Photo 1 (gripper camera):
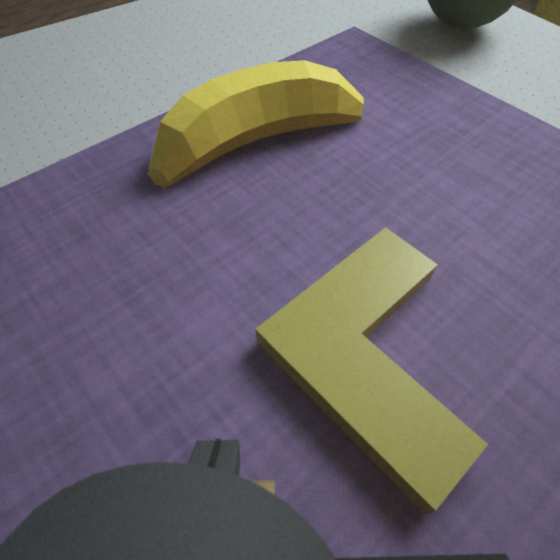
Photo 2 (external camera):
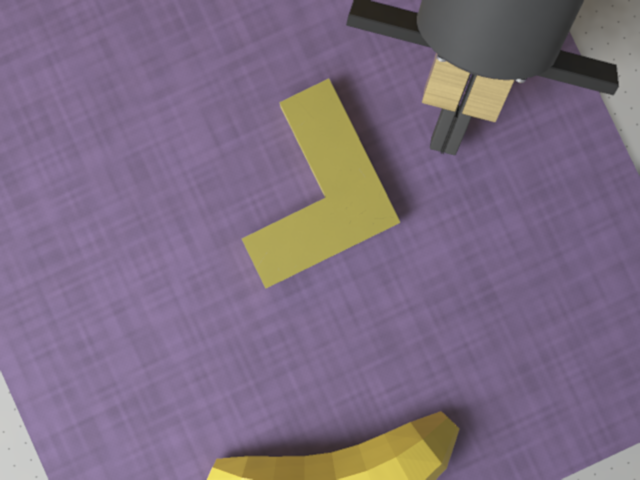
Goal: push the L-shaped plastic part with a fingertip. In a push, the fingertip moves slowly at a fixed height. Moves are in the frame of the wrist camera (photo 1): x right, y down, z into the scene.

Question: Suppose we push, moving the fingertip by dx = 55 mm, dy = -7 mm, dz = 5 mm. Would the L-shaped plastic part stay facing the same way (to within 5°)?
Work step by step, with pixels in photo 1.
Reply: The push goes from [218, 453] to [386, 425].
In photo 1, it goes mostly right.
The center of mass is at [365, 345].
The push's line passes below the center of mass.
Pushing right, below the center of mass, turns it counterclockwise.
Answer: No.
